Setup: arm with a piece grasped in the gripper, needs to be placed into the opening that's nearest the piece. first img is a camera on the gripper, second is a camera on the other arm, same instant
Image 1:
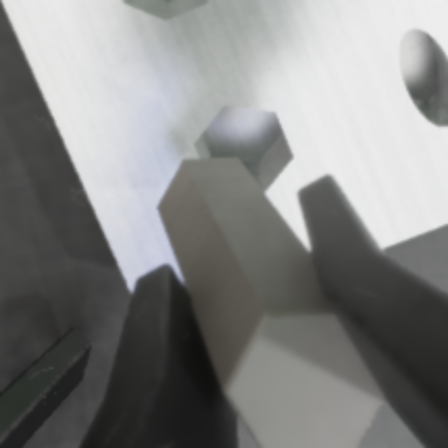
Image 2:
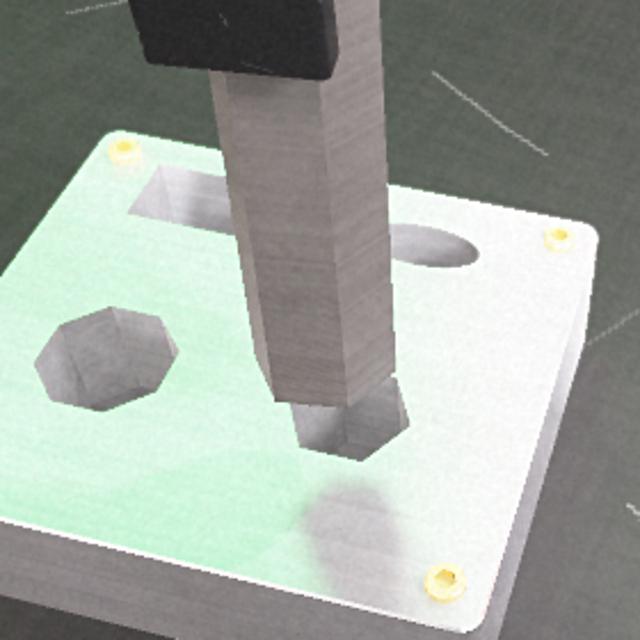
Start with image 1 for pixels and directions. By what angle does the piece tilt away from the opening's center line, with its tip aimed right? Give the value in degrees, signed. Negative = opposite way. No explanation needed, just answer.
-7.9
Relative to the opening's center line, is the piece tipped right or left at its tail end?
right
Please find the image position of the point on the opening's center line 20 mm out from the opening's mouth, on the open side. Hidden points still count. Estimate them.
(249, 191)
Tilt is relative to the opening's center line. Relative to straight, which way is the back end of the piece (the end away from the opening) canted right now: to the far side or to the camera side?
Camera side
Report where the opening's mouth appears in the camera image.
(244, 150)
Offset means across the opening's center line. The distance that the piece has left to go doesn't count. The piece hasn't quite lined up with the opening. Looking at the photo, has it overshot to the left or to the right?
It has overshot to the left.
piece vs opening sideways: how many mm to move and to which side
6.0 mm, right
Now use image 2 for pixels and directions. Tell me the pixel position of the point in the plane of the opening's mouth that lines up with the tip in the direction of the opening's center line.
(338, 451)
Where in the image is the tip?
(325, 366)
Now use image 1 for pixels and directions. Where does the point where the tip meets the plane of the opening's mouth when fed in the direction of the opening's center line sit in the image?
(209, 169)
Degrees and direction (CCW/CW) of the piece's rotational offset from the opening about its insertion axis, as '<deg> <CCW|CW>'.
8.0 CCW
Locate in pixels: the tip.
(210, 204)
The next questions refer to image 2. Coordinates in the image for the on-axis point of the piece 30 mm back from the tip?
(300, 130)
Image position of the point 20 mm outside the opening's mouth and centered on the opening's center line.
(335, 305)
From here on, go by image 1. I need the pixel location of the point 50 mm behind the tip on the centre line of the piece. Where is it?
(274, 319)
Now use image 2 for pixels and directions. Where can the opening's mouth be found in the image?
(349, 411)
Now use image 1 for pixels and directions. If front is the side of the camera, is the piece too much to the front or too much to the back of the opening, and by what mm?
Too much to the back, 2.8 mm.
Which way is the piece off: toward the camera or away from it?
Away from the camera, 2.8 mm.
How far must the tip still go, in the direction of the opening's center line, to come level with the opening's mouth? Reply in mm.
16.6 mm
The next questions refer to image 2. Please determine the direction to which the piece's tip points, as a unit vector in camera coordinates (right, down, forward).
[-0.04, 0.70, 0.71]
